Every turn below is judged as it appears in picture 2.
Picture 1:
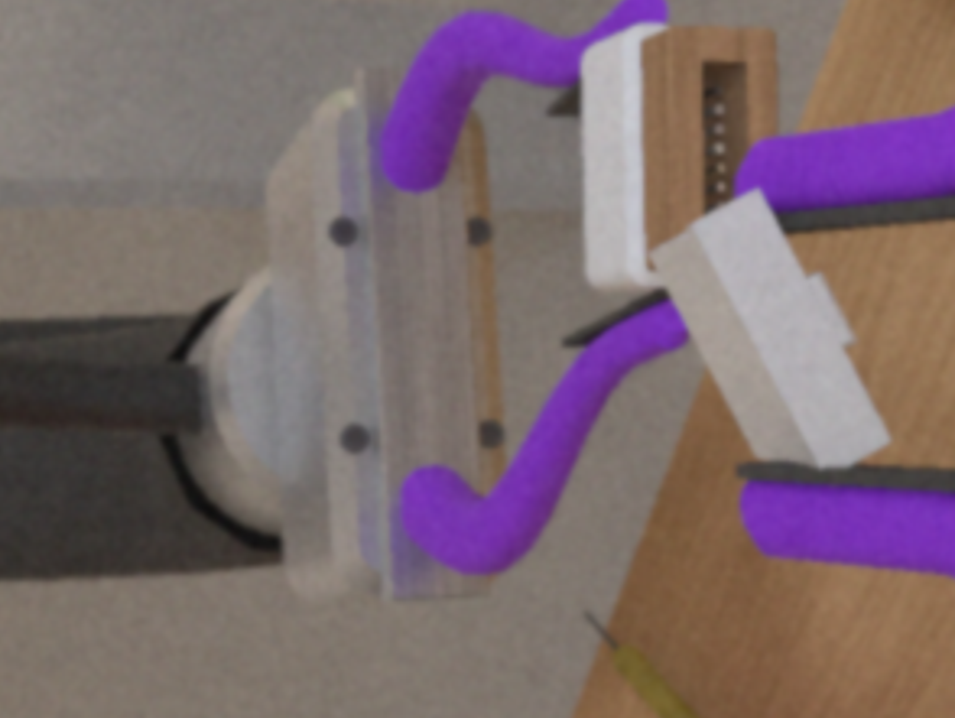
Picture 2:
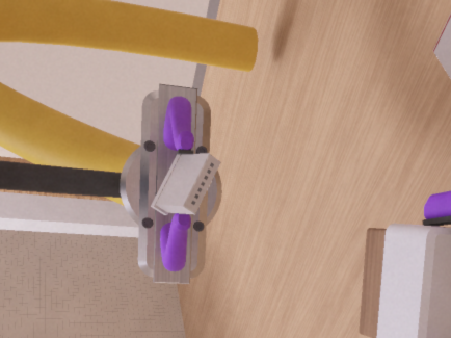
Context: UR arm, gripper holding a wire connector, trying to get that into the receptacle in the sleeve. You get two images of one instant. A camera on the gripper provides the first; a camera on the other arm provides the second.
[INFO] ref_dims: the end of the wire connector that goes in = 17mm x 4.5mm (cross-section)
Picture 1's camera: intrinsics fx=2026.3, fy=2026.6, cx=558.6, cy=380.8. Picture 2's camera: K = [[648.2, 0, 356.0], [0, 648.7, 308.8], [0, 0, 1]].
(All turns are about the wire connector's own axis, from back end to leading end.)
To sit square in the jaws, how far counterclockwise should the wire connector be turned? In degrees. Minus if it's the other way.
27.2
